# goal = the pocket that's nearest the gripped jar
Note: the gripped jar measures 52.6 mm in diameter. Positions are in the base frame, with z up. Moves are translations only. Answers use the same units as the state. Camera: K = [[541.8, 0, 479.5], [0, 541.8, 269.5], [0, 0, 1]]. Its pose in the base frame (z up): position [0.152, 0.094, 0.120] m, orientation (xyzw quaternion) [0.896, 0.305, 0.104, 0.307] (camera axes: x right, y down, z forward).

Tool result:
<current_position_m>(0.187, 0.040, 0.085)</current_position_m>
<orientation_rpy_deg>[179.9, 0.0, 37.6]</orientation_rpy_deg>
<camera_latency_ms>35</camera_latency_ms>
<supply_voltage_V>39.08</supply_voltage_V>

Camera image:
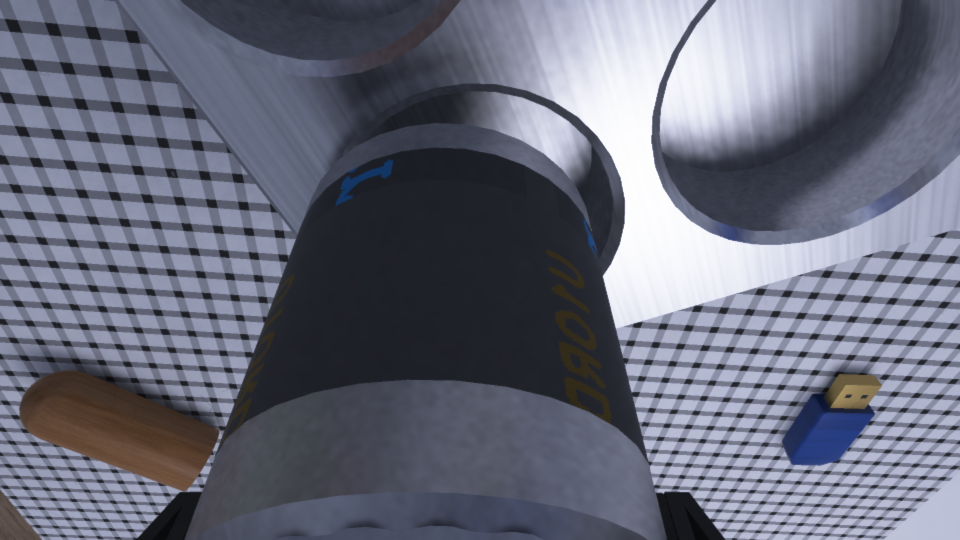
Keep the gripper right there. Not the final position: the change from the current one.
(0.000, 0.000, 0.000)

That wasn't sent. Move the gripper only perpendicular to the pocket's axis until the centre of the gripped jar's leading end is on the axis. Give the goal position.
(0.191, 0.043, 0.085)
